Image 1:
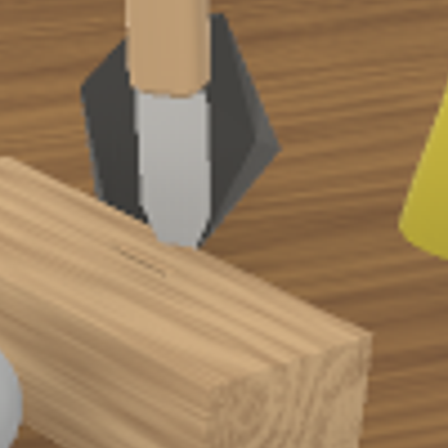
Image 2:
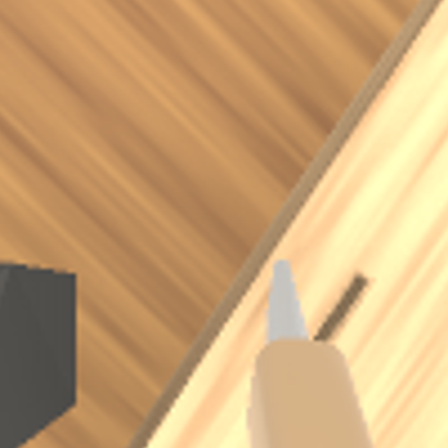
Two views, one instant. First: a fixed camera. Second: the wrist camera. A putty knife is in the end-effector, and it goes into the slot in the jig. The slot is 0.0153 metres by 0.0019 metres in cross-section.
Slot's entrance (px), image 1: [140, 258]
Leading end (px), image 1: [177, 244]
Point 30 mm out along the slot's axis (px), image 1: [153, 115]
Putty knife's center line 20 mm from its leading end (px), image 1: [173, 153]
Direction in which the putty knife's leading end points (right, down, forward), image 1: [0.09, 0.87, 0.48]
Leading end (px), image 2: [272, 287]
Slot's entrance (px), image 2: [334, 320]
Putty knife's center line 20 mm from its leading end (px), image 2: [285, 342]
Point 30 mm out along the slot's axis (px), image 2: [336, 389]
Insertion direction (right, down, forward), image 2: [-0.03, -0.35, 0.94]
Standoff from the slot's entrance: 0.5 mm
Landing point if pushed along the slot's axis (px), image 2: [272, 286]
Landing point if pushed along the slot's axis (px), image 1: [177, 246]
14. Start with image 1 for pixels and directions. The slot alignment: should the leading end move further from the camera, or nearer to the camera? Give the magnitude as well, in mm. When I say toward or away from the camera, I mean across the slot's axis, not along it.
7.7 mm nearer
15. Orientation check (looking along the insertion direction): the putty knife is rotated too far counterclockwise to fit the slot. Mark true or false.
True
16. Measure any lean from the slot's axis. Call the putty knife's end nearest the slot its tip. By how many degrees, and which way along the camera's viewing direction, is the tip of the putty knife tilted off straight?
5° away from the camera
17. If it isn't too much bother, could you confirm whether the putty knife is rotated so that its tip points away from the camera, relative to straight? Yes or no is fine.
Yes
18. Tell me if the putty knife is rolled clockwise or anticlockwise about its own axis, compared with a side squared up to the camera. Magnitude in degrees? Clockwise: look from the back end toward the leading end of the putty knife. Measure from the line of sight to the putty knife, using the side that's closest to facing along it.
Unclear from this view: somewhere between 47° clockwise and 18° clockwise. I'd look again from closer, or from another side.
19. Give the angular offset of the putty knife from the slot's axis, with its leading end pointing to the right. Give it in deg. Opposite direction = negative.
+7
